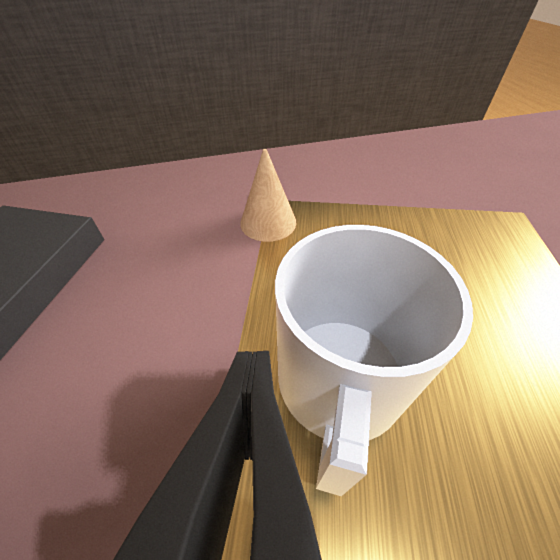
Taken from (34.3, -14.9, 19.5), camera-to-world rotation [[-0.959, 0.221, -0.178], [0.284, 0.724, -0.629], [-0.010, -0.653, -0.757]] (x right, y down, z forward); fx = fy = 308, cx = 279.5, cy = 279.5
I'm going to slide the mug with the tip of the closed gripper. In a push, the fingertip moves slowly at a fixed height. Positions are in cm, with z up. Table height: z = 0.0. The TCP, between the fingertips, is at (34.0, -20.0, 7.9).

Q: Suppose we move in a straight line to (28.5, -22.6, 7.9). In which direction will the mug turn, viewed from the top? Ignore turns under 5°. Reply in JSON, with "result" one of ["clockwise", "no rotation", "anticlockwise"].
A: {"result": "clockwise"}
